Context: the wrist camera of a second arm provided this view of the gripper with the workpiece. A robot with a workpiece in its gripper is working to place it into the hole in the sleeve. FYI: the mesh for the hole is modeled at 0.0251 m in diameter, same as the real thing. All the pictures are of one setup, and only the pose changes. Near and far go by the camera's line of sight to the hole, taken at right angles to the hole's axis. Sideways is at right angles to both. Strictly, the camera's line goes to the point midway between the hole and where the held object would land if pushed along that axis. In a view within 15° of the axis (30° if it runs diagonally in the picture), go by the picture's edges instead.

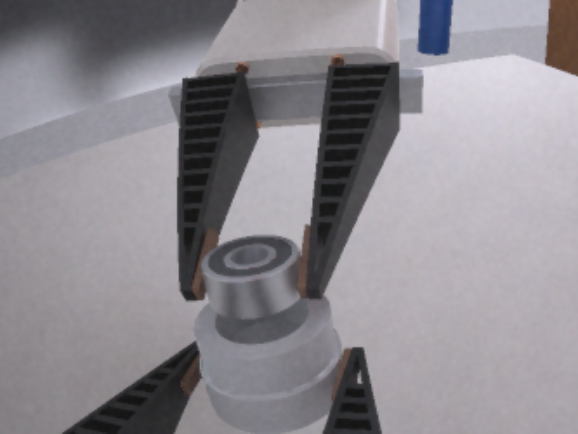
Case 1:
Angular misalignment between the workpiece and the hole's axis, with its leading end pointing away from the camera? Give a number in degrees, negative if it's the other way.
0
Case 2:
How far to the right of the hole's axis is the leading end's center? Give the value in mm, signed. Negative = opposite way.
0.0
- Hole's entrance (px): [261, 315]

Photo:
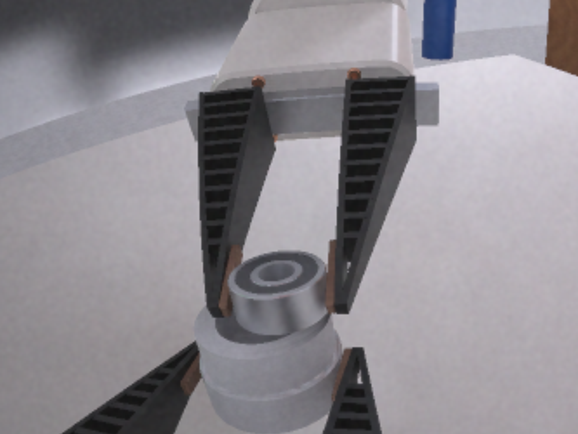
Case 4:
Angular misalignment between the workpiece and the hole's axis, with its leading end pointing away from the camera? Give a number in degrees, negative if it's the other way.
-1
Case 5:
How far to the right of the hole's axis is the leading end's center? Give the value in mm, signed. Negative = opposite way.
5.9
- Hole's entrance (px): [261, 315]

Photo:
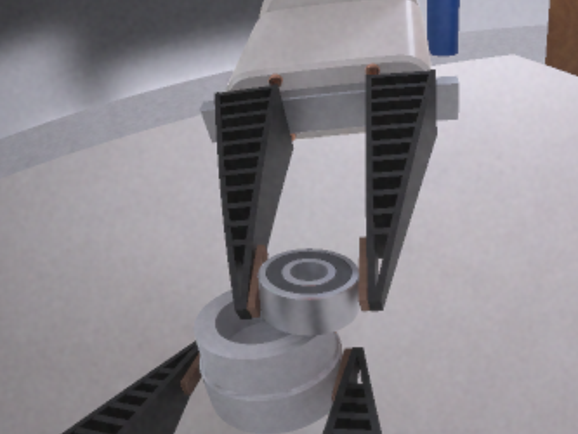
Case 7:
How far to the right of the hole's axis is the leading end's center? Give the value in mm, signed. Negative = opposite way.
12.8
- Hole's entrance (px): [261, 315]

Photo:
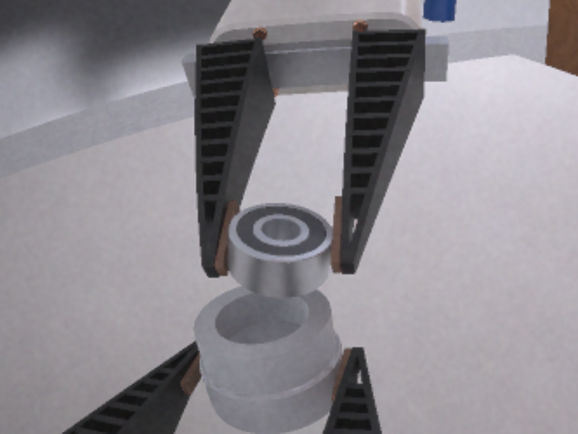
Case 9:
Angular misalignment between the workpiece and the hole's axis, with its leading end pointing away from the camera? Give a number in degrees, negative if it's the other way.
11
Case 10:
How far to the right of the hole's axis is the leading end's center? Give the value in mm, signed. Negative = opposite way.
6.8
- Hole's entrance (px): [261, 315]

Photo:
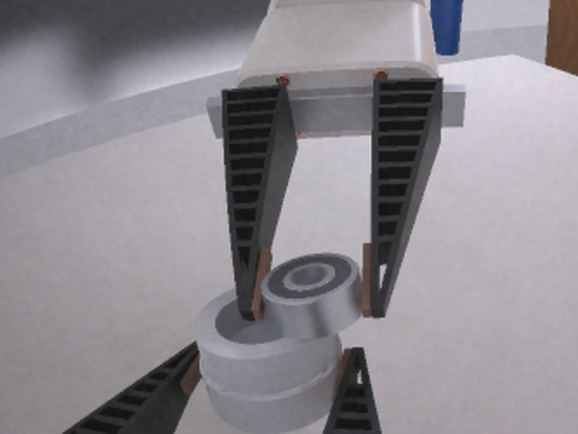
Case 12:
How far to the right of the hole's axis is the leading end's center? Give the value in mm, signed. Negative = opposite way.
14.6
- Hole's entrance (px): [261, 315]

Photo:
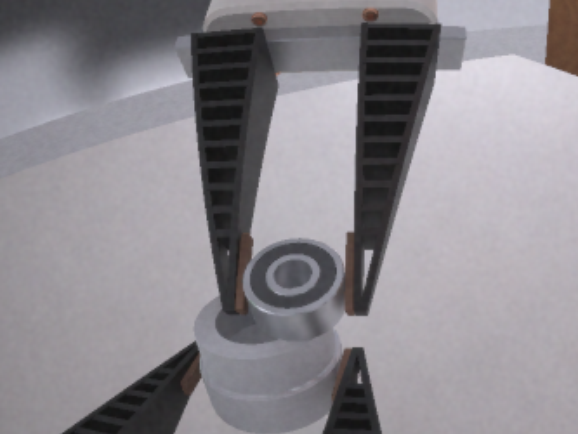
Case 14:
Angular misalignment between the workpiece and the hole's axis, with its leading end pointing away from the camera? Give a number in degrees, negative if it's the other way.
19
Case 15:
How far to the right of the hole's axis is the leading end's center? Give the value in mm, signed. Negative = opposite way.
10.3
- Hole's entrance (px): [261, 315]

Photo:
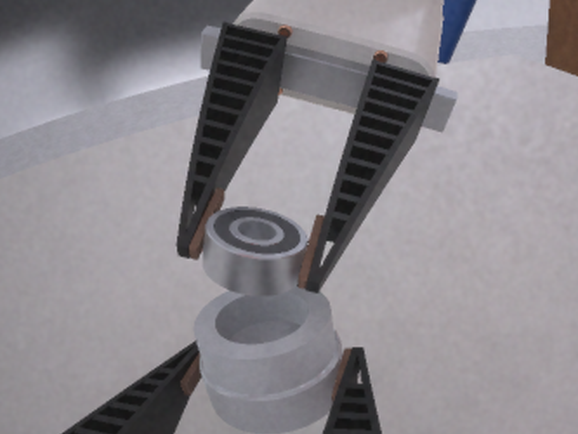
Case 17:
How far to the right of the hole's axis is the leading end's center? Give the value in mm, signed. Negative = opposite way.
0.0
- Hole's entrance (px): [261, 315]

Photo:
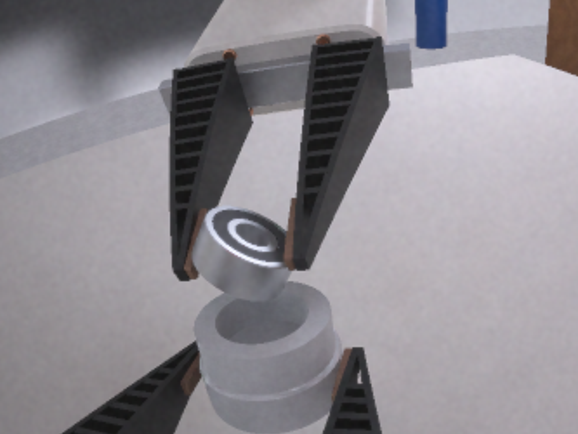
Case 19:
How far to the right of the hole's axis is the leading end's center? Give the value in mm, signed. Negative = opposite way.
-3.3
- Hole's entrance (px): [261, 315]
